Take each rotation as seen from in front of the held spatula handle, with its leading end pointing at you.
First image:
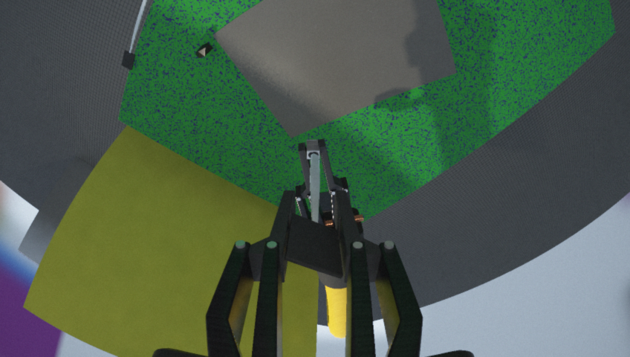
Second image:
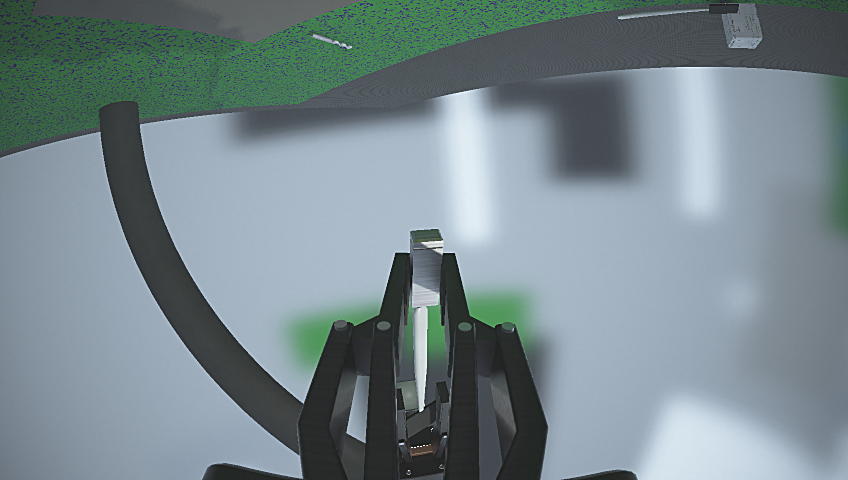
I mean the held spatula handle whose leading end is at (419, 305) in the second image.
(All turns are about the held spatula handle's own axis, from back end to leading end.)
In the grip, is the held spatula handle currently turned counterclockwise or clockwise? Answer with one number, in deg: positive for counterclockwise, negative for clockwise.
25

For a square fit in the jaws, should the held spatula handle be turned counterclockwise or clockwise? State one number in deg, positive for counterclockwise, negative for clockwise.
-25
